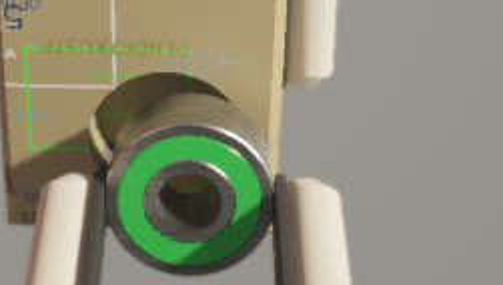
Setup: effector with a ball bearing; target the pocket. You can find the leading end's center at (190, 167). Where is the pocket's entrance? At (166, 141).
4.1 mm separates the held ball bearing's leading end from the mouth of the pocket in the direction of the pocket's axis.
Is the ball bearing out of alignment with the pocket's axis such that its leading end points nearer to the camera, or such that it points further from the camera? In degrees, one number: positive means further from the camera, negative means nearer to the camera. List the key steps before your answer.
If it were straight, the ball bearing would be seen about 35° from end-on
It's seen about 29° from end-on
Its rear end leans 35 - 29 = 6° nearer to the camera, so its leading end points further from the camera
Answer: 6
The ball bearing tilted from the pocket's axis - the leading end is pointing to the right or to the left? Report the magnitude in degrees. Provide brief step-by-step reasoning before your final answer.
Leading end at (190, 167)
10 mm back along its center line: (189, 203)
If it were straight, that would be at (188, 209)
The difference has a component of 0.0 px to the left
At about 7.15 px/mm, that's 0.0 / 7.15 = 0.0 mm
Its rear end leans asin(0.0 / 10) = 0° that way
Answer: 0°
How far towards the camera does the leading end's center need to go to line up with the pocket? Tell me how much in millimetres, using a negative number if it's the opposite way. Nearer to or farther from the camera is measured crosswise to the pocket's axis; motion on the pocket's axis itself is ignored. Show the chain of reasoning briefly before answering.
Leading end at (190, 167), pocket at (166, 141)
Gap along the axis ≈ 4.1 mm
Pushed straight in, it lands at (191, 151)
Its miss has a component of 8.7 px further from the camera
Scale that way ≈ 5.5 px/mm
Offset = 8.7 / 5.5 = 1.6 mm
Answer: 1.6
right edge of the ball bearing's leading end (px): (269, 171)
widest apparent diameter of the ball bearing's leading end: 158 px
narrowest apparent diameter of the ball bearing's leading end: 143 px
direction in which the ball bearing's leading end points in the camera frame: [0.02, -0.23, 0.97]
